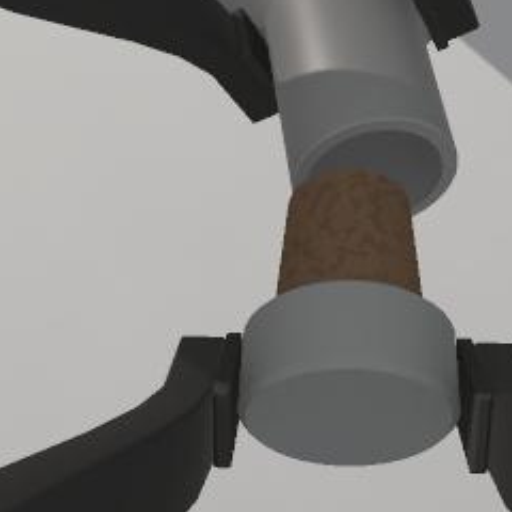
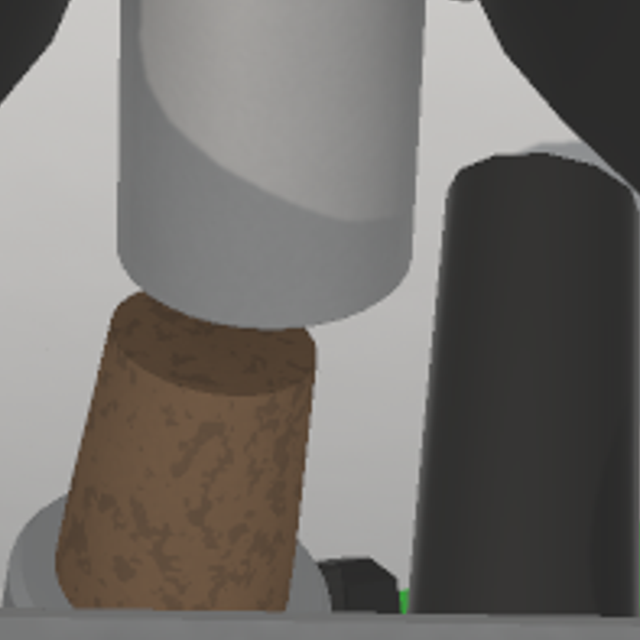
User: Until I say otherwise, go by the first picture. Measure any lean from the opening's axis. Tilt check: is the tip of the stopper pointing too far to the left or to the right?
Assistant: right

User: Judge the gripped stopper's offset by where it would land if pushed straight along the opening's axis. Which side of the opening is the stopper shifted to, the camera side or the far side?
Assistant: The camera side, 2 mm.

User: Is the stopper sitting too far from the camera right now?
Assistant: No

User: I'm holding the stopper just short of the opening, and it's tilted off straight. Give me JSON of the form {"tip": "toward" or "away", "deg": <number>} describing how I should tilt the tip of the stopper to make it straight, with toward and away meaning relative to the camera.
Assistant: {"tip": "toward", "deg": 2}

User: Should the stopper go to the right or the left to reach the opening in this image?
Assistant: The right

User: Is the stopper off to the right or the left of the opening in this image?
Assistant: The left
